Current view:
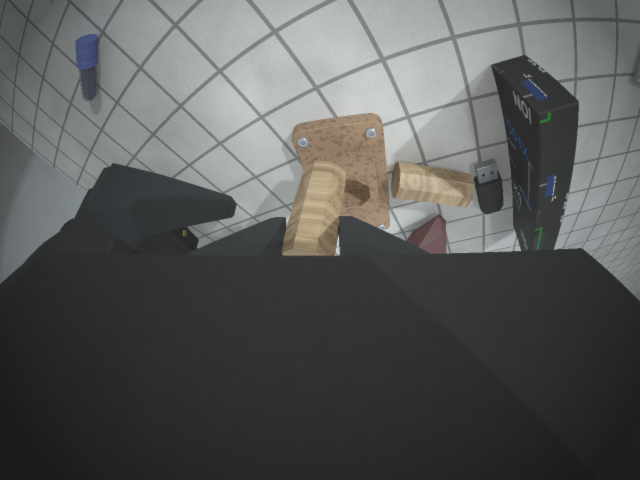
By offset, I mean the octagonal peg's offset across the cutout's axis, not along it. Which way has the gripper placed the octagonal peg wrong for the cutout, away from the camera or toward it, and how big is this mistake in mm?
Toward the camera, 11.6 mm.
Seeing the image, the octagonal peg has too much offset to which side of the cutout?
The left
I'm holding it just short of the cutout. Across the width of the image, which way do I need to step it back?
To the right.
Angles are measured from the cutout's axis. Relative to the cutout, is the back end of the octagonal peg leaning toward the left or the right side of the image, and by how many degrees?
Toward the left side, 4 degrees
